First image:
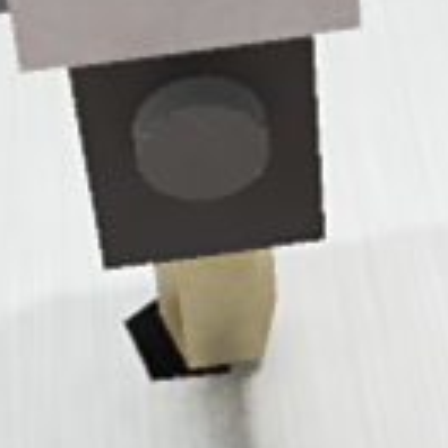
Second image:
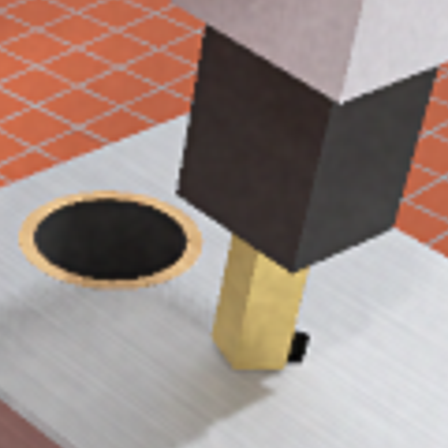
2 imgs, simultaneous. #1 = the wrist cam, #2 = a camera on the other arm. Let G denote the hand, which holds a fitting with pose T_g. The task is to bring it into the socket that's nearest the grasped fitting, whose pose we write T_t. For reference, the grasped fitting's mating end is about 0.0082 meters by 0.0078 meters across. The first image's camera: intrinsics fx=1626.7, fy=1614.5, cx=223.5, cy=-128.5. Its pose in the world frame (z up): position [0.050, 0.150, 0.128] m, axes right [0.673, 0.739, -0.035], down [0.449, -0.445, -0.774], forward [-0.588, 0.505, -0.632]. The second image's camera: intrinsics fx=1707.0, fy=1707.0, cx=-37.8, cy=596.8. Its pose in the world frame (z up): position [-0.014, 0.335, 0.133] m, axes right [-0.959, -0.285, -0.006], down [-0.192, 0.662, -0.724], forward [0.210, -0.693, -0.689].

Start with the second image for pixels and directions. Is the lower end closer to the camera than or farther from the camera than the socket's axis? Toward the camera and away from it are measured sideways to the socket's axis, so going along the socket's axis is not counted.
closer

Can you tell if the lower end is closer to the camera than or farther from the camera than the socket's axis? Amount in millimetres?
closer, 1.9 mm

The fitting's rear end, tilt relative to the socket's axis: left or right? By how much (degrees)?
right, 4°

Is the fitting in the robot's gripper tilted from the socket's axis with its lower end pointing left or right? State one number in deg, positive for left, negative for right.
4

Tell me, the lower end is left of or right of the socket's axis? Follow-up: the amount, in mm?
left, 1.6 mm

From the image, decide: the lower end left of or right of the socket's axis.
left

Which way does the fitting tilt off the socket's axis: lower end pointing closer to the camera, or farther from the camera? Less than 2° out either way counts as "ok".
ok

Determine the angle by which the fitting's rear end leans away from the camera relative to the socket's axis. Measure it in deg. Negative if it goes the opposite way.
-1
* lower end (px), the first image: x=221, y=324
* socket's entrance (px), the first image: x=185, y=332
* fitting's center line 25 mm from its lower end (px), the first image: x=189, y=57
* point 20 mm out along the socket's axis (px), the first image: x=169, y=139
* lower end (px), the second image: x=252, y=349
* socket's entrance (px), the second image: x=270, y=343
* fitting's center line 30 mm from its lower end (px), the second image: x=315, y=72
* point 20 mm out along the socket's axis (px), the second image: x=295, y=164
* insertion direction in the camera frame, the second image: [0.01, 0.72, 0.69]
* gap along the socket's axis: 0.4 mm
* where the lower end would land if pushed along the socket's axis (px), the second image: x=252, y=352
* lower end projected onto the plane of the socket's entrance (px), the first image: x=221, y=327

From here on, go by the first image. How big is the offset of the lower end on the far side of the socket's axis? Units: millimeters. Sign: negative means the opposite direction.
0.1
